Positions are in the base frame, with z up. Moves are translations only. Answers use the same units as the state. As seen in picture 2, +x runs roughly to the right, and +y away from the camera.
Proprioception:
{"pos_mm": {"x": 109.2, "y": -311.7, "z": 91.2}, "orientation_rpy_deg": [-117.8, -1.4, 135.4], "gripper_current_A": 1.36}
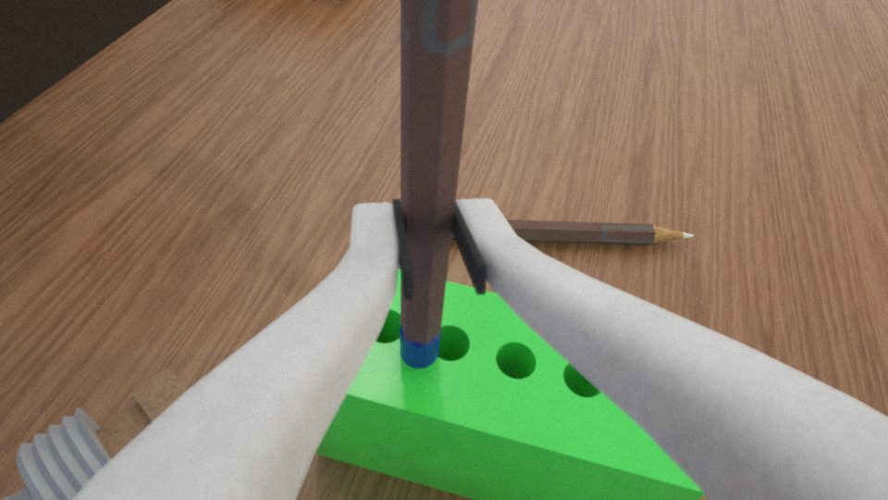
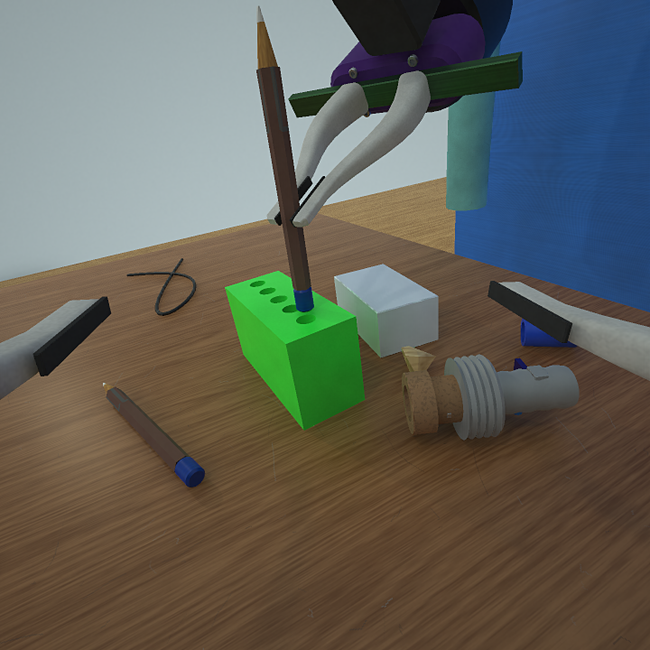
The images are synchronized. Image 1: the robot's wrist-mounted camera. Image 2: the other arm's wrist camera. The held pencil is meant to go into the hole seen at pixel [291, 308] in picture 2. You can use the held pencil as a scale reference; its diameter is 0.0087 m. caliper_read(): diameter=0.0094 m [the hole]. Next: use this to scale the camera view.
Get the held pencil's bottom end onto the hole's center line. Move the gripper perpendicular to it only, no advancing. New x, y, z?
{"x": 102.3, "y": -308.1, "z": 91.2}
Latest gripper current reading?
1.36 A
